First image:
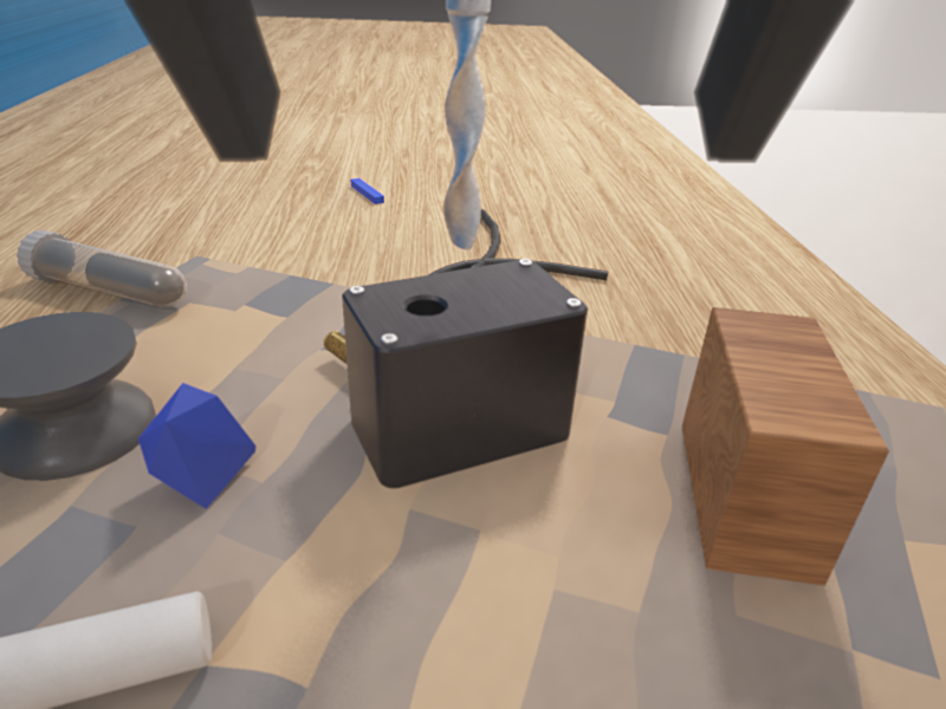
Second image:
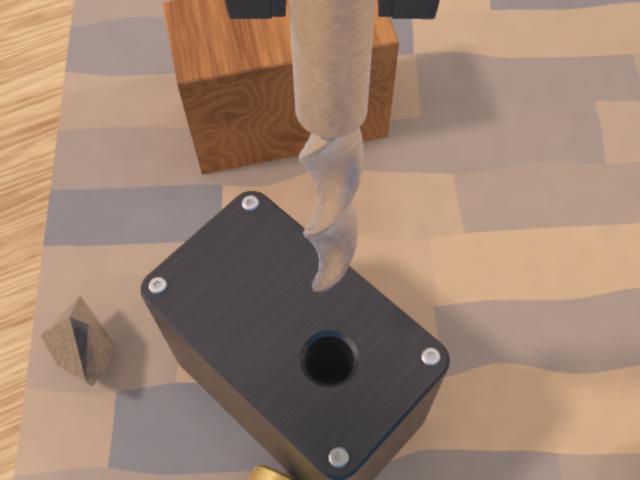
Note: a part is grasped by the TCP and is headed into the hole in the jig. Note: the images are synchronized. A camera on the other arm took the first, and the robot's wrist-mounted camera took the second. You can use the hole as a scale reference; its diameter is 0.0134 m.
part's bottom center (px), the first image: x=461, y=243
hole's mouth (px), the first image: x=425, y=305
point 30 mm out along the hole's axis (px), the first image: x=425, y=223
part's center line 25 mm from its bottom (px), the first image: x=463, y=166
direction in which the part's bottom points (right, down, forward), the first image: [-0.04, 0.84, 0.54]
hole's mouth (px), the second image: x=329, y=358
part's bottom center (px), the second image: x=330, y=274
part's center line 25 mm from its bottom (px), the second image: x=330, y=227
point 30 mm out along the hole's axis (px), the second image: x=329, y=317
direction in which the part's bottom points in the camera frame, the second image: [0.01, 0.45, 0.89]
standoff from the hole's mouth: 25.9 mm
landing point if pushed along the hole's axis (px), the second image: x=330, y=313
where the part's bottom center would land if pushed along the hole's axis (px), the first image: x=458, y=313
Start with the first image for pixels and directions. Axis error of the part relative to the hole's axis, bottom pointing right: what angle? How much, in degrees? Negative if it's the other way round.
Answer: 0
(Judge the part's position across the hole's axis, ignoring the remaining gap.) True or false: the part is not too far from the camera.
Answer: True
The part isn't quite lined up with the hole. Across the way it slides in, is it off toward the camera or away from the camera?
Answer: toward
